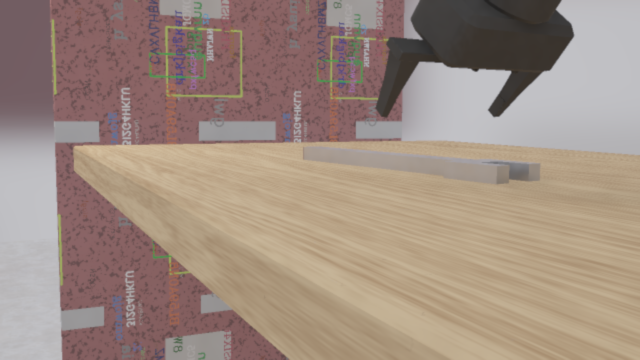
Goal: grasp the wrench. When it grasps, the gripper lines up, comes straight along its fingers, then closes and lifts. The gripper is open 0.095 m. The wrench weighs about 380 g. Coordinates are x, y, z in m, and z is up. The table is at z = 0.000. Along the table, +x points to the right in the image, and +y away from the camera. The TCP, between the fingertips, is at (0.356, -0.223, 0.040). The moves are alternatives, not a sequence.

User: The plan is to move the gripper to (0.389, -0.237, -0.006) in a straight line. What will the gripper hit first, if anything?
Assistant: The table

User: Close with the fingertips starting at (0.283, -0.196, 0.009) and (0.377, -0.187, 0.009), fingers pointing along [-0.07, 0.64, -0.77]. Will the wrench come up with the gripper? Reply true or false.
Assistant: false

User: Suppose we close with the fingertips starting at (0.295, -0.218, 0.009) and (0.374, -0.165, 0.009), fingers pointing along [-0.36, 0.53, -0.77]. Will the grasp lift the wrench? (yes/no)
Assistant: yes
